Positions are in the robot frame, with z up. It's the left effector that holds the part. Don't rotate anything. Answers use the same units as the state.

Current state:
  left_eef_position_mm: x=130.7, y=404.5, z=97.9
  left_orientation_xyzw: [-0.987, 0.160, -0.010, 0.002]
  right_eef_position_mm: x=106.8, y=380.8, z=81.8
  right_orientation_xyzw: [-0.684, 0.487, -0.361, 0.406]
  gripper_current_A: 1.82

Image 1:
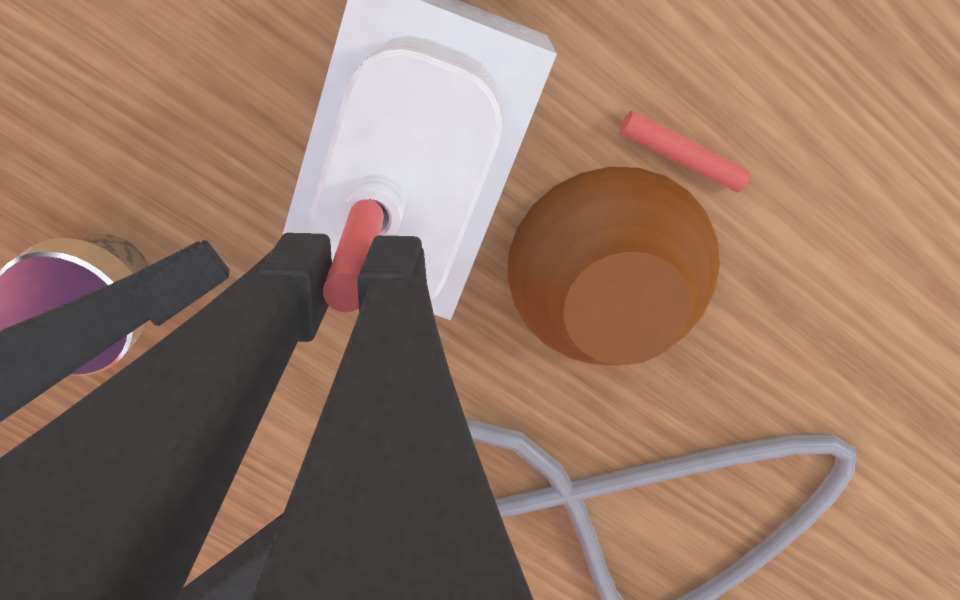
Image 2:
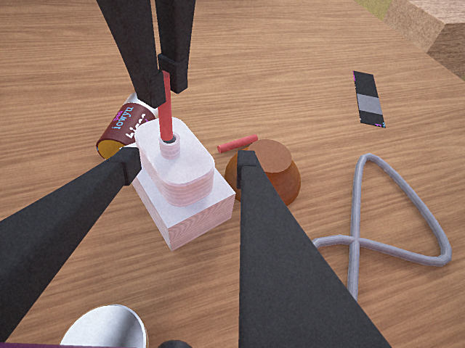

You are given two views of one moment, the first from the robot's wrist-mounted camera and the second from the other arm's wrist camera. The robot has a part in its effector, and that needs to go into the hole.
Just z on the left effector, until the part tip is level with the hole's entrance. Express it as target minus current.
x=0.0, y=0.0, z=-1.2
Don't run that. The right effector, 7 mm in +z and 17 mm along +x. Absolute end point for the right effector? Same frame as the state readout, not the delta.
x=123.8, y=380.8, z=88.8
